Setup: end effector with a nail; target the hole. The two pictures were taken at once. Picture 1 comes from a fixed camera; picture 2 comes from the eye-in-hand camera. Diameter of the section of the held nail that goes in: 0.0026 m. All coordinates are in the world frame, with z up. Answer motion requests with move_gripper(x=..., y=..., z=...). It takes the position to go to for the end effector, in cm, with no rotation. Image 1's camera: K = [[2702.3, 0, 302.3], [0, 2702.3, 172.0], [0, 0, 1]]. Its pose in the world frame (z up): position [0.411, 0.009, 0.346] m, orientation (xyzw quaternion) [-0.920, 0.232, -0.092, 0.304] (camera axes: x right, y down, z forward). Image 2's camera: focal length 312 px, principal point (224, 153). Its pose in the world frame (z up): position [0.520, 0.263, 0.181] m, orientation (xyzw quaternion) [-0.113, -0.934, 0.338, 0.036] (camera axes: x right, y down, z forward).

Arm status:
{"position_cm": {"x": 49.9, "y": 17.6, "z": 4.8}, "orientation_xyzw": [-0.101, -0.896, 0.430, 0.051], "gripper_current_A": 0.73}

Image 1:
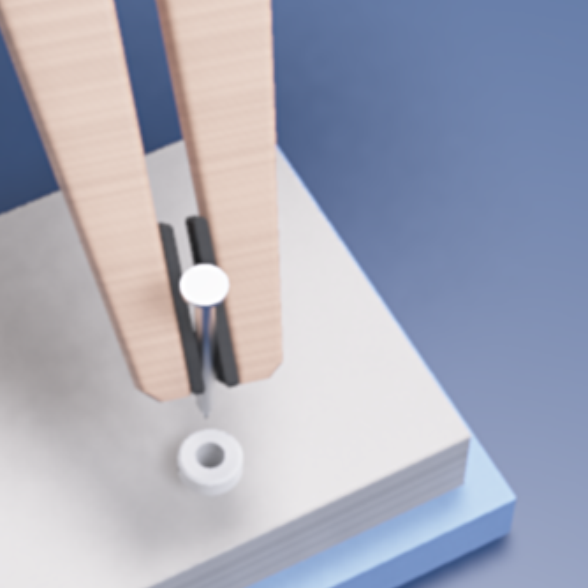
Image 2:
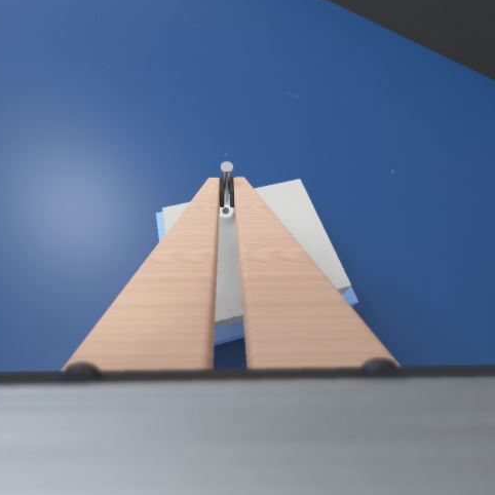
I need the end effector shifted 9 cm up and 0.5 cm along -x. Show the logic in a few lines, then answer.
Now at {"x": 49.9, "y": 17.6, "z": 4.8}
Move by {"x": -0.5, "y": 0.0, "z": 9.0}
x: 49.9 - 0.5 = 49.4
y: 17.6 + 0.0 = 17.6
z: 4.8 + 9.0 = 13.8
Answer: move_gripper(x=49.4, y=17.6, z=13.8)
